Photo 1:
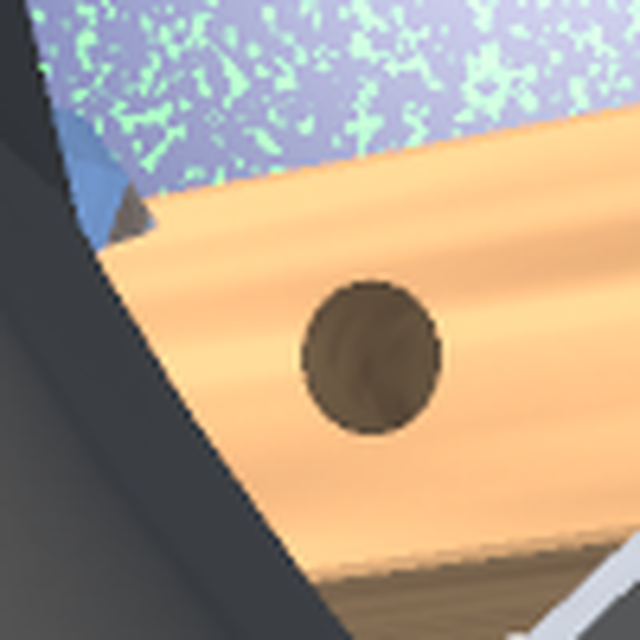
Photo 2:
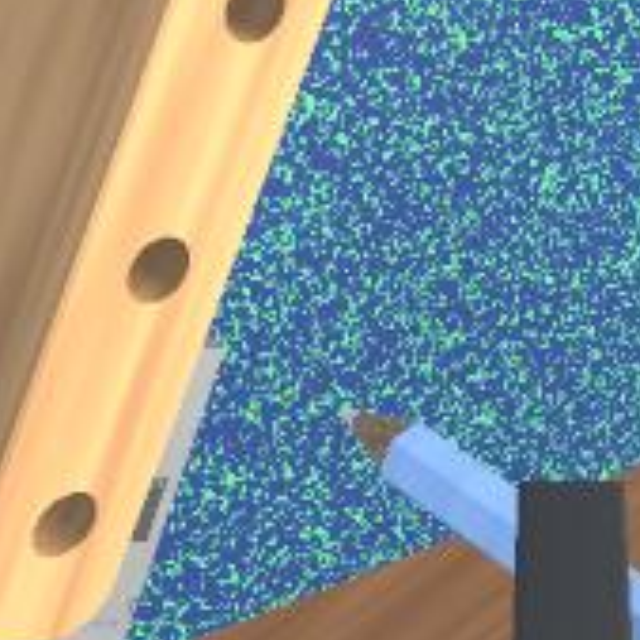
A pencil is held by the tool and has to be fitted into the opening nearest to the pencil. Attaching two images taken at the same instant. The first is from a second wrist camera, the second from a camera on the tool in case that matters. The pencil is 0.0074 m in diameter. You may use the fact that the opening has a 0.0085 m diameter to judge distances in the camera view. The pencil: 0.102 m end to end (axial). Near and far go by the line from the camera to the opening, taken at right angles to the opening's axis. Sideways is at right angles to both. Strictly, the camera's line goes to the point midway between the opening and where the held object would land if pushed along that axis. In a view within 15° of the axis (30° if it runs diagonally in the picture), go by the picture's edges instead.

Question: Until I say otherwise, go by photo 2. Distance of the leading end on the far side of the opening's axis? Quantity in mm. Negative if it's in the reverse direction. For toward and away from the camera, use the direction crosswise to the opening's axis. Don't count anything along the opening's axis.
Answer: +2.8
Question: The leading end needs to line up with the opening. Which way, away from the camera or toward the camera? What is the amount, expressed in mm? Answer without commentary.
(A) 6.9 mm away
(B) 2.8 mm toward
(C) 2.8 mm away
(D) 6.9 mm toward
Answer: B
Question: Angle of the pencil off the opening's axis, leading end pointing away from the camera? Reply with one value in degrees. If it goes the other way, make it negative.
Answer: 0.0
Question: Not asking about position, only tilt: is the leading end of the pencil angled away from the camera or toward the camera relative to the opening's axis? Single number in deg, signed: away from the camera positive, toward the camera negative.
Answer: 0.0
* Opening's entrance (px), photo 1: (370, 357)
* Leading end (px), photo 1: (150, 224)
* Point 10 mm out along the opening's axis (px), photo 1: (299, 333)
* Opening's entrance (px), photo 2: (159, 270)
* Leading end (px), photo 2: (343, 409)
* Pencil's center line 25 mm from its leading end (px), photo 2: (511, 529)
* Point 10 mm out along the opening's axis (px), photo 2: (210, 306)
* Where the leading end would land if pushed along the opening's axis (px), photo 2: (169, 285)
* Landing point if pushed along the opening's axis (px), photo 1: (394, 311)
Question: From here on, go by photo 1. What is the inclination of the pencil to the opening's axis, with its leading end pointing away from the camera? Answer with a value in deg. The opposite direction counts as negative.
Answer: 0.0
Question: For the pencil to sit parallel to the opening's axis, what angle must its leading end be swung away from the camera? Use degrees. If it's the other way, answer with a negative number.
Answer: 0.0
